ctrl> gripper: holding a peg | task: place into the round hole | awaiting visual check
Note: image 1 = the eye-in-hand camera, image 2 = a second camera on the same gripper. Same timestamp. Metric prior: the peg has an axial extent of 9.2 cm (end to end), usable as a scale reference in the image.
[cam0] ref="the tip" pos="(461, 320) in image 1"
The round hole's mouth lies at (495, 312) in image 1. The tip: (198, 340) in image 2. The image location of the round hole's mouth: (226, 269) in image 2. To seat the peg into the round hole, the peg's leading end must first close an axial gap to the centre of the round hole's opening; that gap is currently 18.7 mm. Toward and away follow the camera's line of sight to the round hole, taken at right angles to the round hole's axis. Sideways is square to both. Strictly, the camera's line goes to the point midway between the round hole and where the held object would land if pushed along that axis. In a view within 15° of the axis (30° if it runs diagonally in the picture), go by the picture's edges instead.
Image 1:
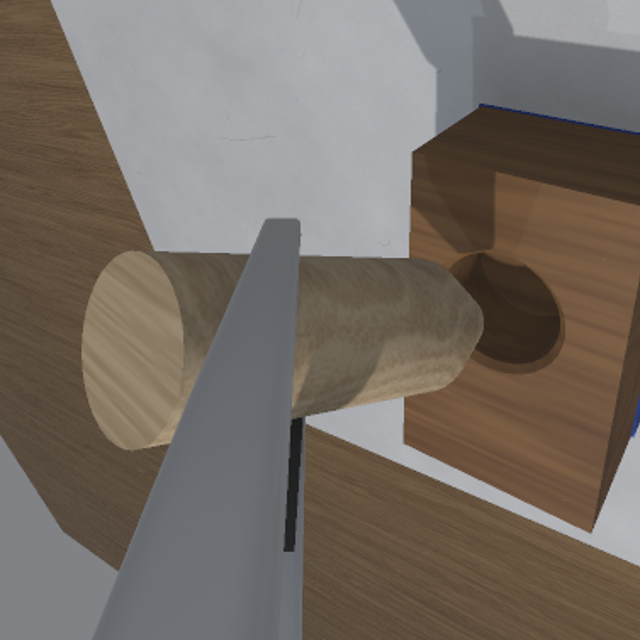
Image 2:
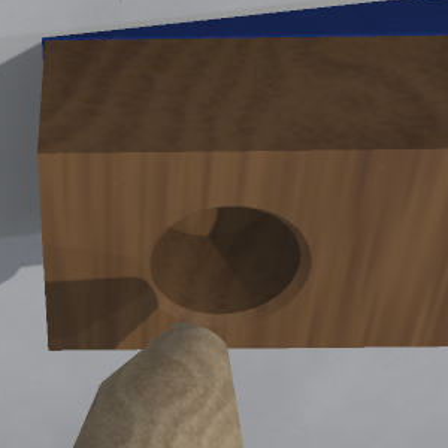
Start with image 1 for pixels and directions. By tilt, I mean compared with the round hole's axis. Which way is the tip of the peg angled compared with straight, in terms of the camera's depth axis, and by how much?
Away from the camera, 16°

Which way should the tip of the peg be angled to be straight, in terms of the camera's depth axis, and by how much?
Toward the camera, 16°

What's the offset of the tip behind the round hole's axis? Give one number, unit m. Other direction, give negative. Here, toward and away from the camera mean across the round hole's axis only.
-0.006
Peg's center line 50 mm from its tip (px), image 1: (318, 332)
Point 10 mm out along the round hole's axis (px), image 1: (480, 331)
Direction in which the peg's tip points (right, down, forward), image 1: [0.69, 0.11, 0.72]
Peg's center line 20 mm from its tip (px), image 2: (165, 428)
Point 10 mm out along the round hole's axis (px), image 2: (232, 303)
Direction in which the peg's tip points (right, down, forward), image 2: [0.40, -0.69, 0.61]
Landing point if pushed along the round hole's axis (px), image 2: (189, 274)
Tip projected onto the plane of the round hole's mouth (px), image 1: (492, 285)

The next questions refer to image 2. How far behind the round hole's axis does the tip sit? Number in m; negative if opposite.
0.000

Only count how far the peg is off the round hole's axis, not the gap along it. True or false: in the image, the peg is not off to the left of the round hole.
False

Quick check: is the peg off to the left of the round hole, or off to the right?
It's off to the left.
